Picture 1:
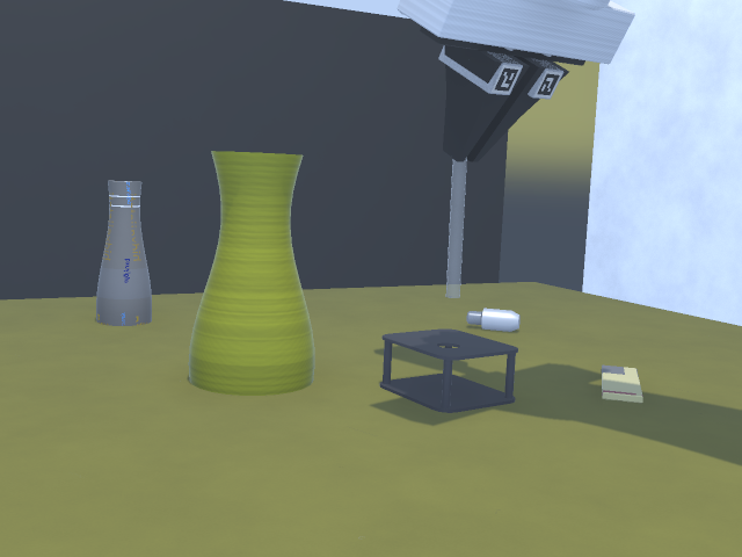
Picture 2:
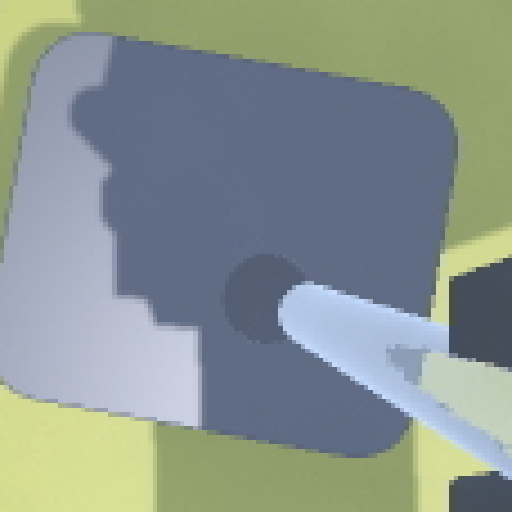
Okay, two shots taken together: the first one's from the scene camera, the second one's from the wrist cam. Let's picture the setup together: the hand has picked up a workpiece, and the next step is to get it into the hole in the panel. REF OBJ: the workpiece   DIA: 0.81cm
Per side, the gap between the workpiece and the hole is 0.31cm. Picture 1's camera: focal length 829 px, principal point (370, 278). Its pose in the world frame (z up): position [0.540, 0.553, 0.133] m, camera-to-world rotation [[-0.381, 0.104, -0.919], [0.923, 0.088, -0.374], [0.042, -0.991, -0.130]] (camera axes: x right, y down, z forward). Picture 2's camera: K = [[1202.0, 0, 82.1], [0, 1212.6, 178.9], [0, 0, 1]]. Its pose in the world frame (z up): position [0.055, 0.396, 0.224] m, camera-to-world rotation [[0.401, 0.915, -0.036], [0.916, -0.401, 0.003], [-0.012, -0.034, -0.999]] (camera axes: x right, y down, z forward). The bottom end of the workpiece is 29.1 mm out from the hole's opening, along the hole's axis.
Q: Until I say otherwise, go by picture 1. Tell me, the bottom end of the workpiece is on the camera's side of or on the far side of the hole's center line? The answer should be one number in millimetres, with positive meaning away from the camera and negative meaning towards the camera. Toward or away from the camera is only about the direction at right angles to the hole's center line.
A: -1.0
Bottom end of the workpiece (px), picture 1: (452, 297)
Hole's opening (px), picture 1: (448, 345)
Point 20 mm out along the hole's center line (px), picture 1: (450, 312)
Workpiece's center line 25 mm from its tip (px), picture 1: (455, 254)
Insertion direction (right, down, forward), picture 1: [-0.04, 0.99, 0.13]
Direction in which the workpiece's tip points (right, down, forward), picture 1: [-0.04, 0.99, 0.13]
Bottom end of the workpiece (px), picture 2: (309, 314)
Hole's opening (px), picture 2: (267, 299)
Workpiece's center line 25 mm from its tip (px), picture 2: (346, 331)
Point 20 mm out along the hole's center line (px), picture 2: (288, 308)
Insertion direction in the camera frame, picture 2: [0.01, 0.03, 1.00]
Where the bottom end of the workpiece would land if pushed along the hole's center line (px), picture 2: (276, 299)
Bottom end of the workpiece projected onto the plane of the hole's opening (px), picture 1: (450, 346)
